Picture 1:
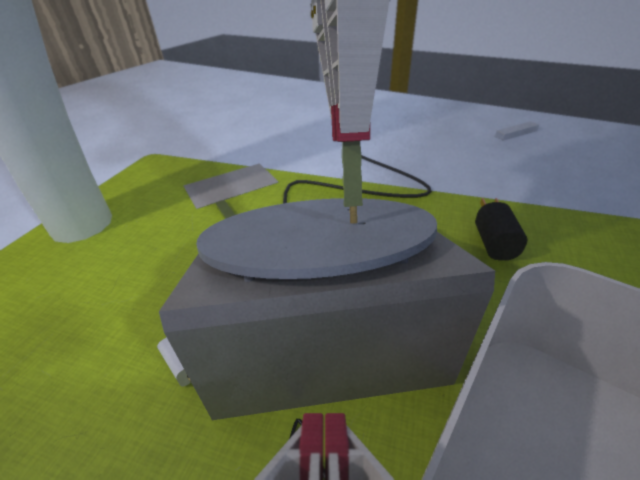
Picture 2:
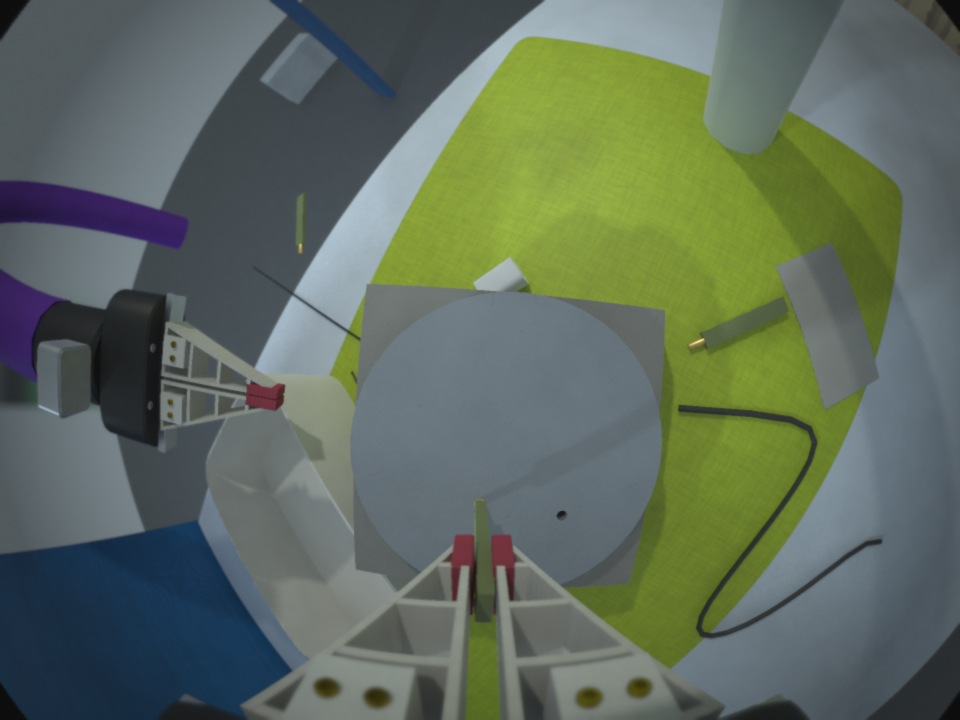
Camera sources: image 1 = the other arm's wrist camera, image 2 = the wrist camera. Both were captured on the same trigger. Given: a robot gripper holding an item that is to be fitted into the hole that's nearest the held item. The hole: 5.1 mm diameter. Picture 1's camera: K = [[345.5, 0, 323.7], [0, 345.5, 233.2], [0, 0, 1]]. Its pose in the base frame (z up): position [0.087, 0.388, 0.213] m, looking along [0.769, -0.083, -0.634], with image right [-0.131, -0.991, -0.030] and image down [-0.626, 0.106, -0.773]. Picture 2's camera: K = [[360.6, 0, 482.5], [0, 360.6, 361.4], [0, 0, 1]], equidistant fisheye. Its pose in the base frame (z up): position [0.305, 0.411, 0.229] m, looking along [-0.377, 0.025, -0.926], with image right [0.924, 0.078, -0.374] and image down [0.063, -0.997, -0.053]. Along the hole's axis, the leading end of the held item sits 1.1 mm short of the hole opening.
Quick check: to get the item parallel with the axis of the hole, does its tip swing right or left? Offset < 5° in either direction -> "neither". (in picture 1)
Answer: neither
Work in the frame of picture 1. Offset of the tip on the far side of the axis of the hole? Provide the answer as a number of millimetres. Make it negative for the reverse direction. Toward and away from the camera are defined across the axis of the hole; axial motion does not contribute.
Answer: -1.3
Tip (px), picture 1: (353, 222)
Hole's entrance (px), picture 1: (361, 223)
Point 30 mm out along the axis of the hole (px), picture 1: (359, 174)
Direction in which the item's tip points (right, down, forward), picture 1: [0.06, 0.96, 0.27]
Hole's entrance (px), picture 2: (479, 512)
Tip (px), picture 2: (479, 502)
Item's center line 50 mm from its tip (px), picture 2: (482, 560)
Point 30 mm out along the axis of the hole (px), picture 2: (478, 541)
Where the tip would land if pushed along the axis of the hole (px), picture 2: (479, 502)
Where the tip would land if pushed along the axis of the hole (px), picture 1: (353, 224)
